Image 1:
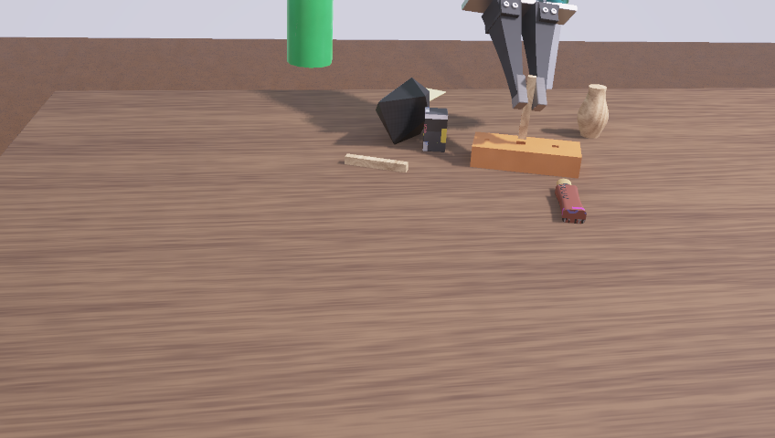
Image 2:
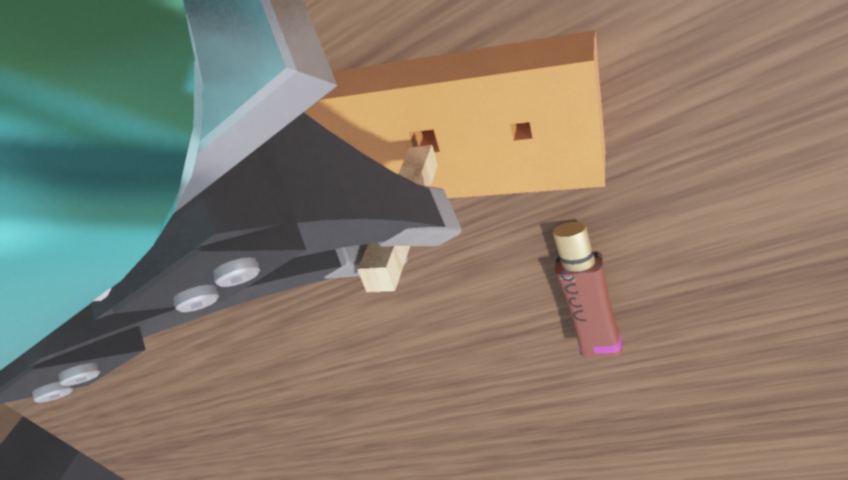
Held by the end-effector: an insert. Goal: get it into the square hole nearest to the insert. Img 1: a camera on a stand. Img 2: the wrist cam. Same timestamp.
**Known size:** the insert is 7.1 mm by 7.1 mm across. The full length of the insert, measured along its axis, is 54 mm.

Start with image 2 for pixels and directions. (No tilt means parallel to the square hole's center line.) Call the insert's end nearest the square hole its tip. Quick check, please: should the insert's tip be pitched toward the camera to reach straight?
Yes
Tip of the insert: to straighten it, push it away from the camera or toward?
Toward
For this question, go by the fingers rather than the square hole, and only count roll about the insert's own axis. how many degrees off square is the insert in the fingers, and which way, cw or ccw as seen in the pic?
25° cw
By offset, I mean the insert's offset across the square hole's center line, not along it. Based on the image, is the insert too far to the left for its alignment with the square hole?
No
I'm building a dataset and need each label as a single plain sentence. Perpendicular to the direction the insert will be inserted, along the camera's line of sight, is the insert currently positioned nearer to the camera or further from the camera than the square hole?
It is positioned further from the camera.
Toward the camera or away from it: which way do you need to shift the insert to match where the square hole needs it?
Toward
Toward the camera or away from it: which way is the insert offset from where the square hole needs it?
Away
